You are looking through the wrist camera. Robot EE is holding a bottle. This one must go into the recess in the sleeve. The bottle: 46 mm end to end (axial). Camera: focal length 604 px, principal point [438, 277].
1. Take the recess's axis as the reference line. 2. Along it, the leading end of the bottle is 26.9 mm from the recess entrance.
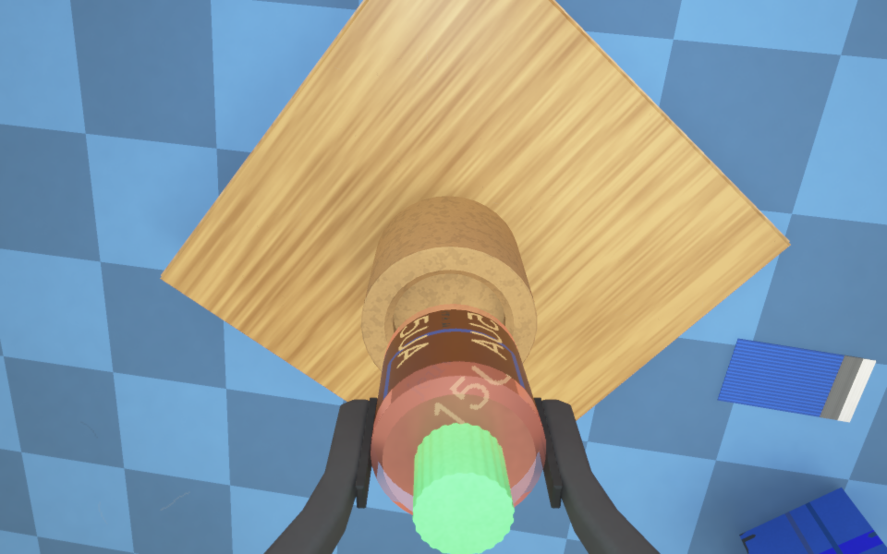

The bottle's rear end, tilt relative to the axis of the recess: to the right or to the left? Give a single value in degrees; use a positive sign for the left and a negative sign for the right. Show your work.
Leading end at [451, 362]
30 mm back along its center line: [458, 447]
If it were straight, that would be at [454, 465]
The difference has a component of 3.9 px to the right
At about 6.12 px/mm, that's 3.9 / 6.12 = 0.6 mm
Its rear end leans asin(0.6 / 30) = 1° that way, so its leading end points to the left
Final answer: -1
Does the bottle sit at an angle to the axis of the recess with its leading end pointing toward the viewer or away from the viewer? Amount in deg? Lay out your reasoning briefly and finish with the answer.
If it were straight, the bottle would be seen about 34° from end-on
It's seen about 27° from end-on
Its rear end leans 34 - 27 = 7° toward the viewer, so its leading end points away from the viewer
Final answer: 7 degrees away
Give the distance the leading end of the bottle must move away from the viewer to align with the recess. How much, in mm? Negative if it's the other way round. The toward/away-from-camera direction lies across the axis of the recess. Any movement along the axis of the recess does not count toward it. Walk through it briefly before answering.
Leading end at [451, 362], recess at [449, 328]
Gap along the axis ≈ 26.9 mm
Pushed straight in, it lands at [449, 301]
Its miss has a component of 27.0 px toward the viewer
Scale that way ≈ 3.45 px/mm
Offset = 27.0 / 3.45 = 7.8 mm
Final answer: +7.8
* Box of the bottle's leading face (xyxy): [394, 309, 508, 412]
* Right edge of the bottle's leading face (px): [508, 360]
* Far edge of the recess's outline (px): [450, 375]
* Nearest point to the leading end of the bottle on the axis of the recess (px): [451, 393]
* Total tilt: 7 degrees
